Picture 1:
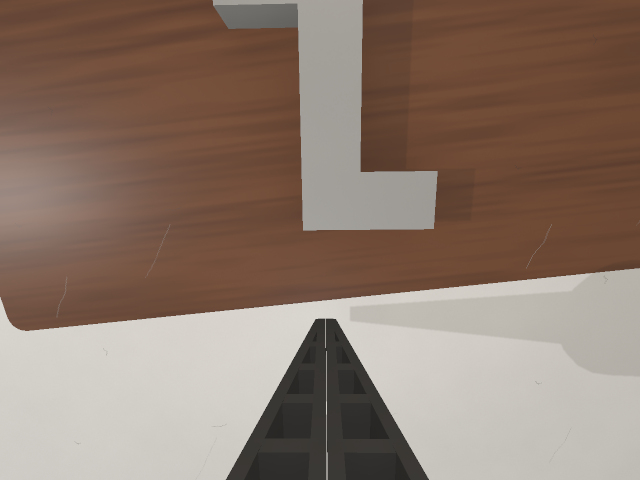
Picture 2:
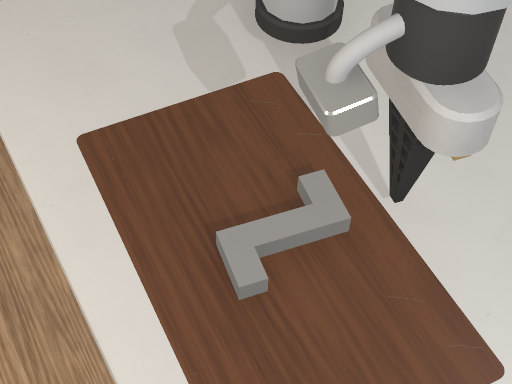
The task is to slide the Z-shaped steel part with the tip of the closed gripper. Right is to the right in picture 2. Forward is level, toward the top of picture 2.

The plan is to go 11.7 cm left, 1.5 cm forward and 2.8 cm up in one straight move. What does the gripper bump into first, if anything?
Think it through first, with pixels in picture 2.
Path of the gripper's tip: (396, 197) to (251, 159)
Height above the table: 1.3 cm to 4.1 cm
Nothing is in the way.
Answer: Nothing
